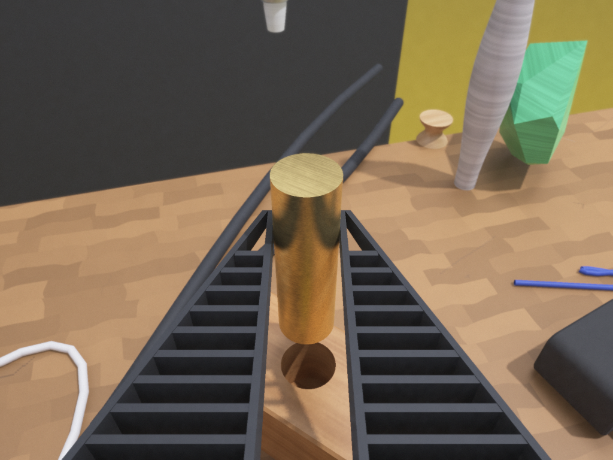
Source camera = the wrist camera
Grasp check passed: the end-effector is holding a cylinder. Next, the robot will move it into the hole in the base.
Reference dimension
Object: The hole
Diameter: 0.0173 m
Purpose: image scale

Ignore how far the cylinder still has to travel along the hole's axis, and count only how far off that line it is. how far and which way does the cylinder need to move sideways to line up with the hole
0.7 mm right
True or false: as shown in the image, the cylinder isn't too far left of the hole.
False
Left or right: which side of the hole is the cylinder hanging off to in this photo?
left
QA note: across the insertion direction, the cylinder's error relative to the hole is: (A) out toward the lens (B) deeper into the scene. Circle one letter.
B
